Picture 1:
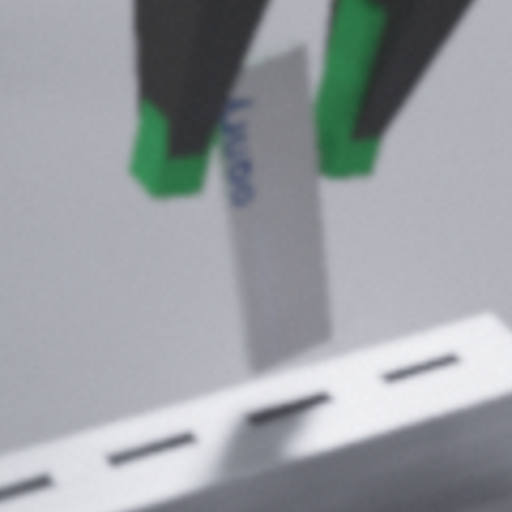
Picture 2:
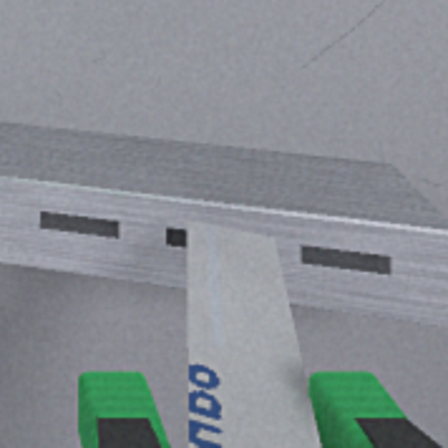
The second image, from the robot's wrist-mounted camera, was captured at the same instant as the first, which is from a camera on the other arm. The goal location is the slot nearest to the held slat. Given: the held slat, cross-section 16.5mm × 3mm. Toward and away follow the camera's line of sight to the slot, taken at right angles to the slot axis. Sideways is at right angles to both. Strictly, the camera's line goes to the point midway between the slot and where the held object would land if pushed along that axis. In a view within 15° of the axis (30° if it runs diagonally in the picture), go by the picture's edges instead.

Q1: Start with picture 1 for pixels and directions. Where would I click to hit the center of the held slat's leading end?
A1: (289, 353)
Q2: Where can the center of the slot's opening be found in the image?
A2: (290, 407)
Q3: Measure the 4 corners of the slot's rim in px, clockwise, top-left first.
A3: (241, 413), (327, 387), (338, 401), (252, 427)
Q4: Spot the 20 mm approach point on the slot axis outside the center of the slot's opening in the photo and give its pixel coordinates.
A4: (299, 319)
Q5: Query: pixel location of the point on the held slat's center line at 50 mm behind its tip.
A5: (265, 132)
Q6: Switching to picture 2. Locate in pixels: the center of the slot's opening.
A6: (207, 241)
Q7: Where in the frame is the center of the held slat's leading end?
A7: (229, 235)
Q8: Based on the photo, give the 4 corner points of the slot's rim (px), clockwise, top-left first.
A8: (166, 227), (251, 238), (250, 256), (165, 245)
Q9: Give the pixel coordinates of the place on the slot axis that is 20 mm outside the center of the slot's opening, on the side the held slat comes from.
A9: (232, 309)
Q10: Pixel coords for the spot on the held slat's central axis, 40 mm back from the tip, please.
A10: (247, 394)
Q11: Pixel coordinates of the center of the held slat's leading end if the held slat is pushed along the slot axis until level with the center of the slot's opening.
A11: (221, 215)
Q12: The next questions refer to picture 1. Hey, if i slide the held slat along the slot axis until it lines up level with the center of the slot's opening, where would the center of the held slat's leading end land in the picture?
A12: (286, 382)
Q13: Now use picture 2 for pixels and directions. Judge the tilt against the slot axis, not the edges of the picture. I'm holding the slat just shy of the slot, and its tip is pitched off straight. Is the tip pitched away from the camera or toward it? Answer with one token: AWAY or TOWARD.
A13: AWAY
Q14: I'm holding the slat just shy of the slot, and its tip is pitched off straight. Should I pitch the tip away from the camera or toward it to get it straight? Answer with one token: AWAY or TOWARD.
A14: TOWARD
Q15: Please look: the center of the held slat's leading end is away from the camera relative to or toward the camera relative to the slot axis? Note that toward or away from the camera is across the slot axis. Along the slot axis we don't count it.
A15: Toward
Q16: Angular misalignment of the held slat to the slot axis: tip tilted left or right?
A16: Right
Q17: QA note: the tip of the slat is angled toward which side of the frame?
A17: Right
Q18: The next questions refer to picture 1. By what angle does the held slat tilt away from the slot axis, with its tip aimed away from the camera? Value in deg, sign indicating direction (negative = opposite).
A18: 6
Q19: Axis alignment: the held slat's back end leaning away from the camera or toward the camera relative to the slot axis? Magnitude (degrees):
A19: Toward, 6°
